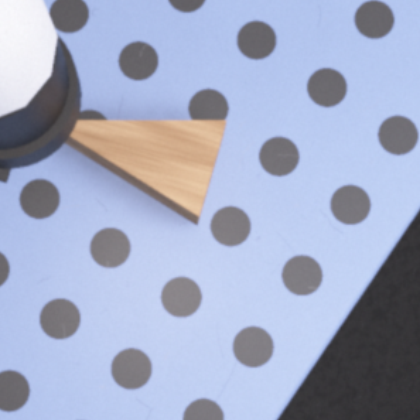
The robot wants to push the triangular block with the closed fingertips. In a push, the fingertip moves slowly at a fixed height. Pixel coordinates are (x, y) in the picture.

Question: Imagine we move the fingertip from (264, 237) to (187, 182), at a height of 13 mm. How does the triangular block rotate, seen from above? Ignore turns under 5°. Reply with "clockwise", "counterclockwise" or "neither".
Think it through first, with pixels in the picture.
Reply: In the picture, it goes mostly left.
The center of mass is at (157, 159).
The push's line passes through the center of mass.
Pushing left, through the center of mass, slides it with almost no turn.
Answer: neither
